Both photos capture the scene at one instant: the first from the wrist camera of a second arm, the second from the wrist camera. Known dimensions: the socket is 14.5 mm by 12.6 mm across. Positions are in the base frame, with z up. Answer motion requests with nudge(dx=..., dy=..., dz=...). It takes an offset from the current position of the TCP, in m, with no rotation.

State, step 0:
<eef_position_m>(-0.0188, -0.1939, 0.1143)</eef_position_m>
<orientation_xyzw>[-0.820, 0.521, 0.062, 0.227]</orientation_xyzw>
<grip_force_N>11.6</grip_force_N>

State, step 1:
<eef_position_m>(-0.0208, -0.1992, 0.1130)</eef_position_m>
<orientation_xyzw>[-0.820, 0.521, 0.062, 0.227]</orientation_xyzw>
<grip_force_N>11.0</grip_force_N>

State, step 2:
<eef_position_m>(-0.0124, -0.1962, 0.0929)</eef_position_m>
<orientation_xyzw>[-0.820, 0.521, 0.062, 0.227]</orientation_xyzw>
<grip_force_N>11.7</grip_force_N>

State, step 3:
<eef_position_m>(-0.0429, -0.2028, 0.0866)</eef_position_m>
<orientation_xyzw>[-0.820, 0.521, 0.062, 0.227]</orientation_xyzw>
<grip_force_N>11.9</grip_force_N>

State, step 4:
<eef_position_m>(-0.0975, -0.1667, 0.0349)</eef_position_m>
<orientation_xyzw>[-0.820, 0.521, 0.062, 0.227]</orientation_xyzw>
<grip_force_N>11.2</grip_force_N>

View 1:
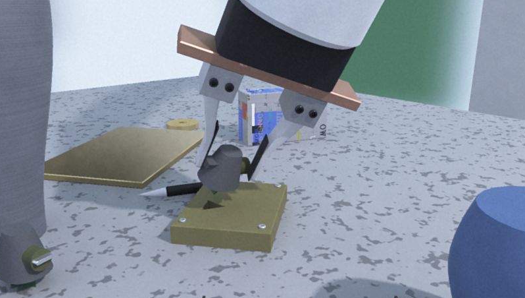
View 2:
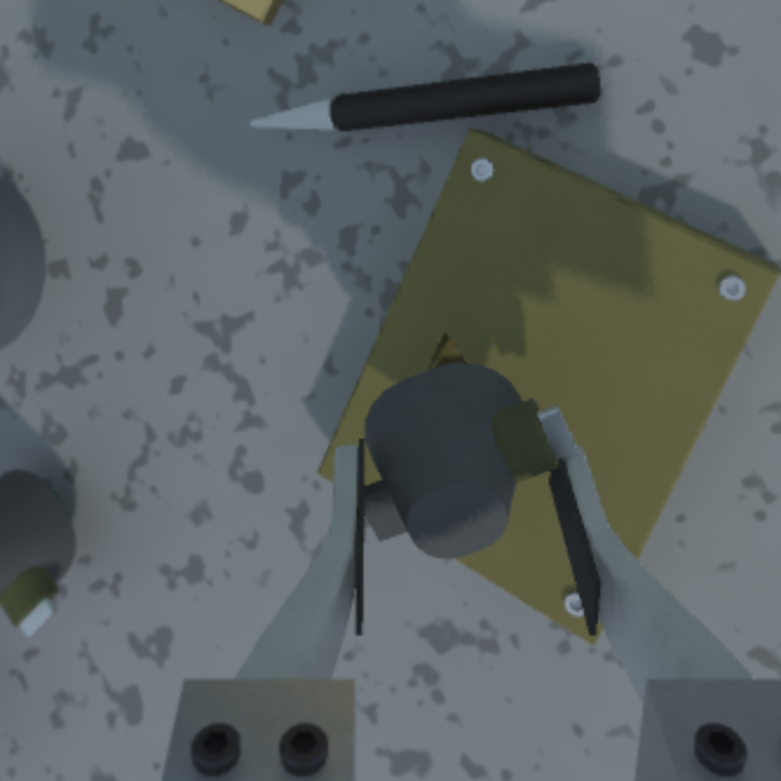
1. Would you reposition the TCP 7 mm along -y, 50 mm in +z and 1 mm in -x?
nudge(dx=-0.0010, dy=-0.0070, dz=0.0500)

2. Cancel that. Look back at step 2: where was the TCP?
(-0.0124, -0.1962, 0.0929)

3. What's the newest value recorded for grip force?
11.2 N
